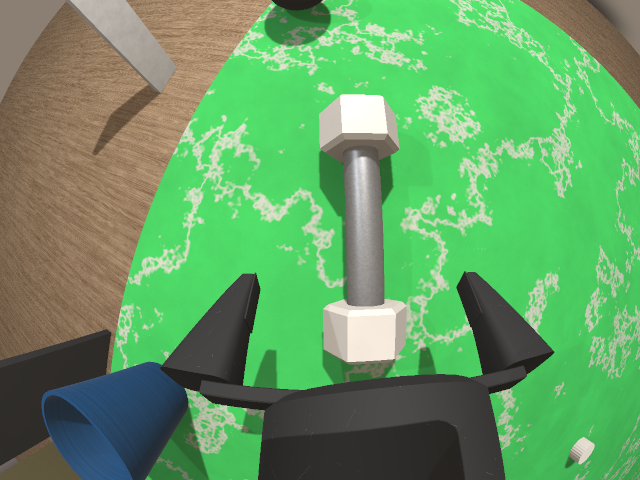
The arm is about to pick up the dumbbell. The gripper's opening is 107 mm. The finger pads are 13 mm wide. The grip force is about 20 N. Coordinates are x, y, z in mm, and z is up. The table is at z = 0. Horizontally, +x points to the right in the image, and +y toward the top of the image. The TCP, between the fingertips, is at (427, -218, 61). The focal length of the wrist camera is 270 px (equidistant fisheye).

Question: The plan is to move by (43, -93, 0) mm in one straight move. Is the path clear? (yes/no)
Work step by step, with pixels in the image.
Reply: Path of the gripper's tip: (364, 282) to (428, 428)
Height above the table: 61 mm to 61 mm
Nothing is in the way.
Answer: yes

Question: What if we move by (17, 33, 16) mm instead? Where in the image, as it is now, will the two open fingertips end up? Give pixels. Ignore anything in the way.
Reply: (286, 210) and (498, 215)
